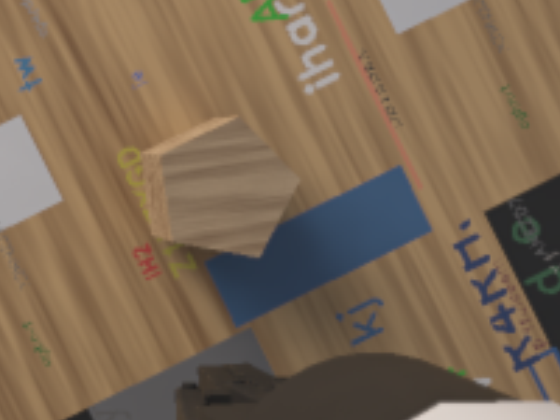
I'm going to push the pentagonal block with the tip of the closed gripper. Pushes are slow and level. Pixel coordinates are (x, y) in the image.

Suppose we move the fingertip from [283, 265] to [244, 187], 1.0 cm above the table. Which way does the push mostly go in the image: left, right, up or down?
up

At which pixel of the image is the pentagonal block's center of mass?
[213, 188]

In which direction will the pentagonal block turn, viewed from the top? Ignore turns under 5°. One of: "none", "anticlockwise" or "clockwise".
anticlockwise
